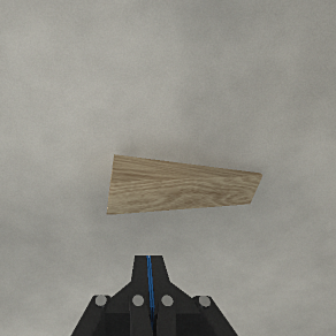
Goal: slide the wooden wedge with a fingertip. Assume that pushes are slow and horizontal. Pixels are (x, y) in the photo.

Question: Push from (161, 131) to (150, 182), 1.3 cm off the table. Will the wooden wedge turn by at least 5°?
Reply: Yes
